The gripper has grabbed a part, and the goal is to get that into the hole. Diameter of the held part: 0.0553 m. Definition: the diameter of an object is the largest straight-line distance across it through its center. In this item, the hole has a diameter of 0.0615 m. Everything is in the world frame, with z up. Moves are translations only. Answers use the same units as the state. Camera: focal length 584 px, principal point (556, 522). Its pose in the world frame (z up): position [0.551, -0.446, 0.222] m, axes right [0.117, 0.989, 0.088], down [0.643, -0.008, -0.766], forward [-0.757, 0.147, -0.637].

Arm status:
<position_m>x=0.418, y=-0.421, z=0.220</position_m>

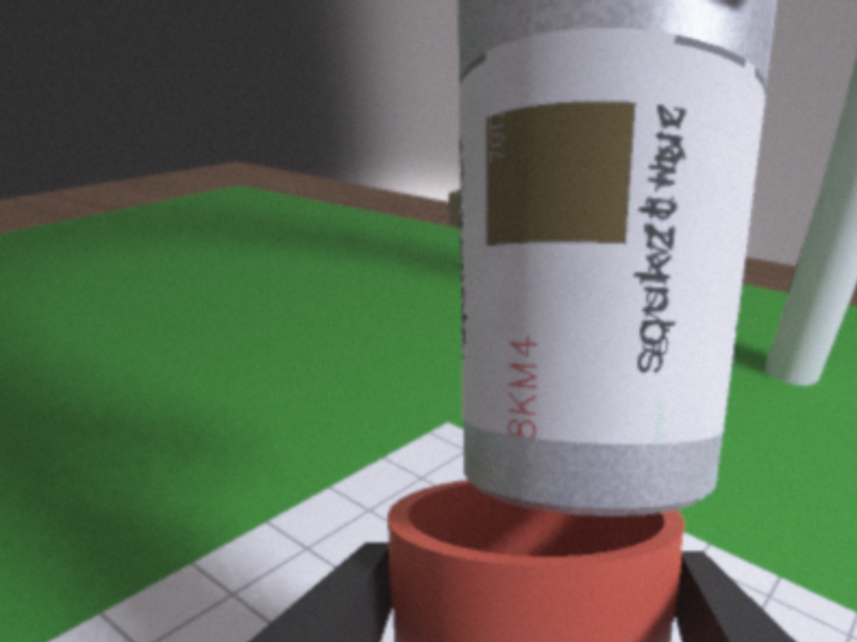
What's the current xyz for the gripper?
x=0.418, y=-0.421, z=0.220
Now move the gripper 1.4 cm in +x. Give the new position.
x=0.432, y=-0.421, z=0.220
